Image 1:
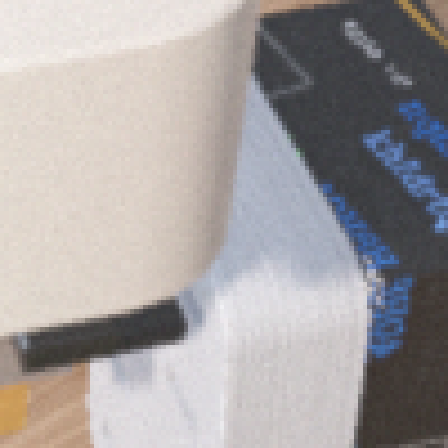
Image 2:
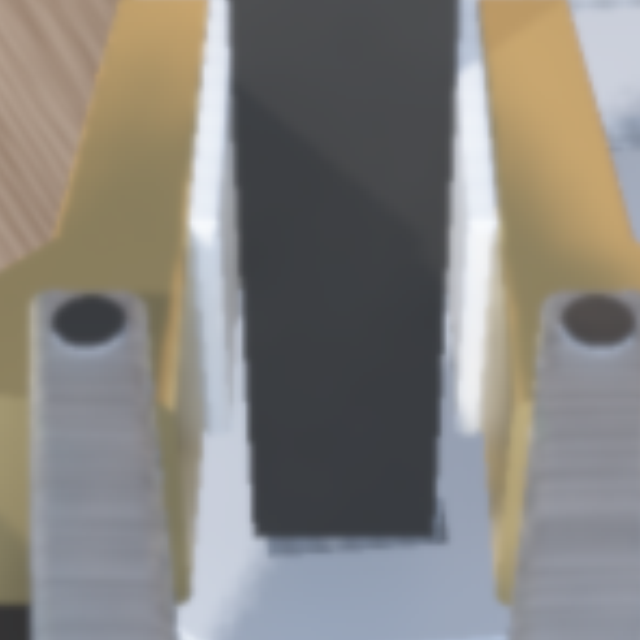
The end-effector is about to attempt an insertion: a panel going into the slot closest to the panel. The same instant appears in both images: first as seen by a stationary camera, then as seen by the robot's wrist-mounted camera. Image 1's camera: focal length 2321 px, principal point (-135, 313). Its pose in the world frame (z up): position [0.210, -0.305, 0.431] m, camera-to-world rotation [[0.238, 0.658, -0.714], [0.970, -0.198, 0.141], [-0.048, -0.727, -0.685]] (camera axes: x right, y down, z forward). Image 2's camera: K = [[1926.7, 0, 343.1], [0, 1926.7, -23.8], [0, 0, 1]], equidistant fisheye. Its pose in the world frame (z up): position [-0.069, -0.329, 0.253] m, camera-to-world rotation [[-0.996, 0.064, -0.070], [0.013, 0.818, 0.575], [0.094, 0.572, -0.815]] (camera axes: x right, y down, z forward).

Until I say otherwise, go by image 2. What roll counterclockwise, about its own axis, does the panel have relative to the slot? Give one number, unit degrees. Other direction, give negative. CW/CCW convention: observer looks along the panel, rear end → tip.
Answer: -5

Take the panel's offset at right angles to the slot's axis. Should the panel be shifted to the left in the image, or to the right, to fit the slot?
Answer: It should be shifted to the right.

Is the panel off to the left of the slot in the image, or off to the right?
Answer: It's off to the left.

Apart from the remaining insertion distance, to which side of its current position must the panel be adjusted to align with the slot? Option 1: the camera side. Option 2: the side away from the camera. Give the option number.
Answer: 2

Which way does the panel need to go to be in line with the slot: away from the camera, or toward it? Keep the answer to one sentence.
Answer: It needs to go away from the camera.

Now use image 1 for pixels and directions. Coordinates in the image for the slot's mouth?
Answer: (187, 297)

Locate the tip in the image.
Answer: (172, 299)

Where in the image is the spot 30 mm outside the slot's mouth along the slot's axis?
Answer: (28, 328)

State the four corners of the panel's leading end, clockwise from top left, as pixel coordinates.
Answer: (160, 257), (188, 322), (186, 342), (157, 277)

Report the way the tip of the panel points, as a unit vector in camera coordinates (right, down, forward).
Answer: [0.97, -0.19, 0.13]

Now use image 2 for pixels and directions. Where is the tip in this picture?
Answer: (343, 517)

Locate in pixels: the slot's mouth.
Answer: (355, 526)

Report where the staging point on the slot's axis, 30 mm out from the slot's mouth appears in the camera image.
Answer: (357, 295)

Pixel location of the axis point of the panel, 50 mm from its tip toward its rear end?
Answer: (343, 83)

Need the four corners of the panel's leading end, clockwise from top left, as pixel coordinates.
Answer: (254, 494), (432, 494), (434, 539), (252, 539)

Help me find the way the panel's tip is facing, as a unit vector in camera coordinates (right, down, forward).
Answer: [0.00, 0.82, 0.58]

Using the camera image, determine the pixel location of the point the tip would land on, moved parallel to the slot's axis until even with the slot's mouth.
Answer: (343, 539)

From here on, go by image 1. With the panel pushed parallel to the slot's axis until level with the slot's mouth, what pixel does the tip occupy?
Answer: (190, 296)

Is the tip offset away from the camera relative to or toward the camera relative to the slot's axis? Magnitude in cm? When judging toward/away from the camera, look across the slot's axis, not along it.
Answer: Toward, 0.19 cm
